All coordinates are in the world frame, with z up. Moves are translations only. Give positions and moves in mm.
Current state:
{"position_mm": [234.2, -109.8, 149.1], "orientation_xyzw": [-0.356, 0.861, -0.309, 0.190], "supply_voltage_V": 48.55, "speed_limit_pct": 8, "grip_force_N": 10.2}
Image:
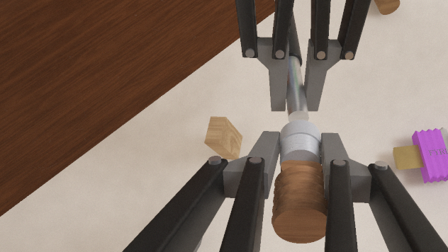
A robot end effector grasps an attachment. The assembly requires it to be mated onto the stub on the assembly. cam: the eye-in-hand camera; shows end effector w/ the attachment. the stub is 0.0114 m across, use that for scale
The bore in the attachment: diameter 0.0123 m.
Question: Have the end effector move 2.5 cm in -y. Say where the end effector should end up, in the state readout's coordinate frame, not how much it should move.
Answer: [234.2, -134.8, 149.1]
